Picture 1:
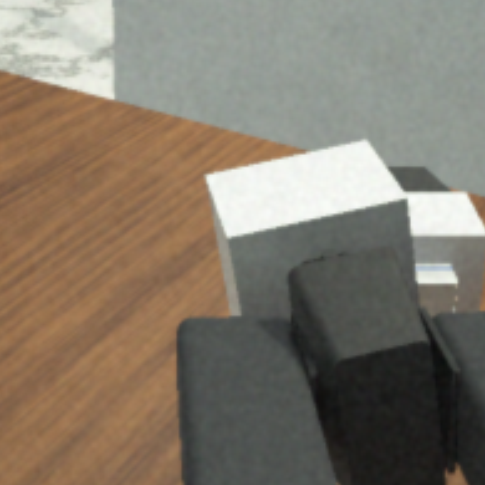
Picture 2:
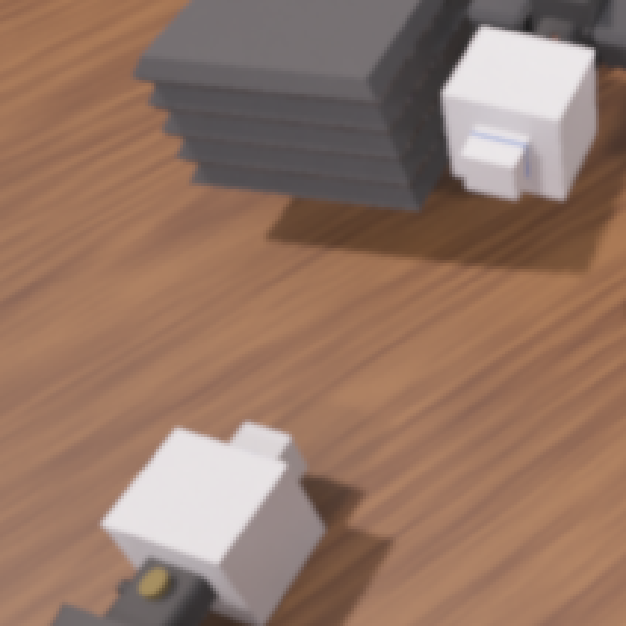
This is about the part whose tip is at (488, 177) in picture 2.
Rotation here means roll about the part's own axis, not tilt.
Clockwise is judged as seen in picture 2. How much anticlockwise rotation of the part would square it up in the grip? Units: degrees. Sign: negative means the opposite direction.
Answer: +10
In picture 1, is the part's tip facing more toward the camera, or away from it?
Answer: away
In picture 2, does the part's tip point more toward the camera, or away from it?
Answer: toward
